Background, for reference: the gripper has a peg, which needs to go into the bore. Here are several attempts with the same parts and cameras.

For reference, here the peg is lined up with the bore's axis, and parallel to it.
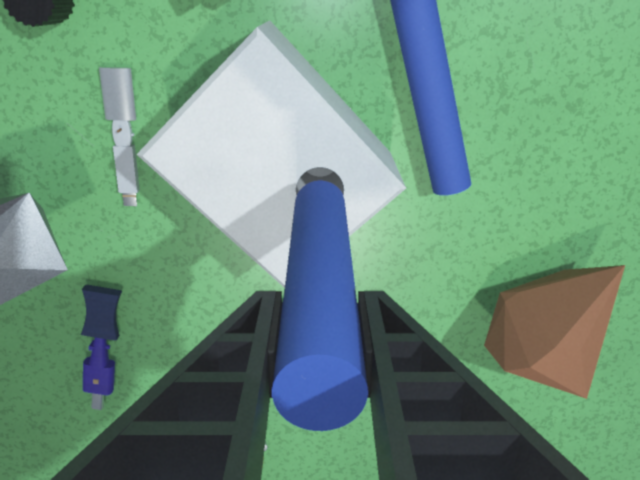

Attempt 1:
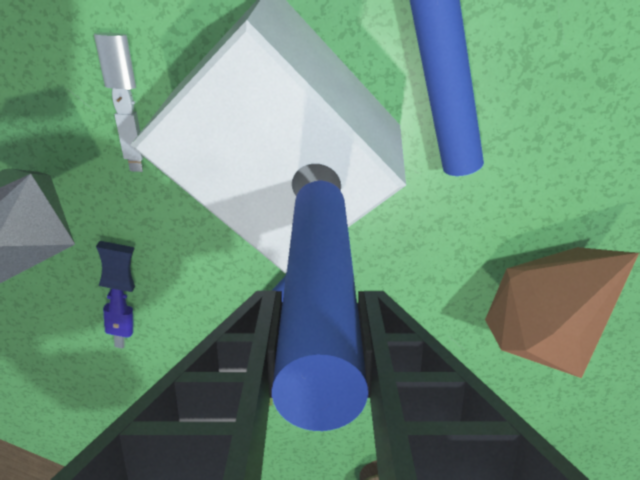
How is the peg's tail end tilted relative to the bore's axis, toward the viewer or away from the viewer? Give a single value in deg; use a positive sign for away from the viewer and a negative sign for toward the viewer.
-12
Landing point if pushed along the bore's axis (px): (322, 188)
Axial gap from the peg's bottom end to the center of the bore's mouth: 9.9 mm

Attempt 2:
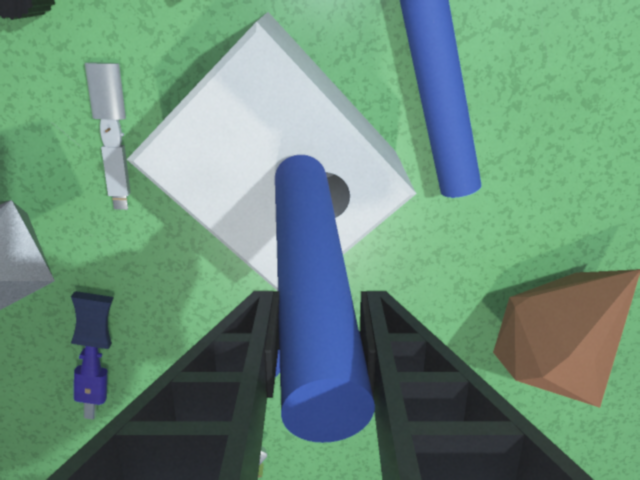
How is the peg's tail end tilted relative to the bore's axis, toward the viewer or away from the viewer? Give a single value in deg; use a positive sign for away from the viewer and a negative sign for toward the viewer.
7
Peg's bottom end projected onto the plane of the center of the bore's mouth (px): (300, 176)
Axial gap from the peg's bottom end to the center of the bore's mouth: 2.2 mm
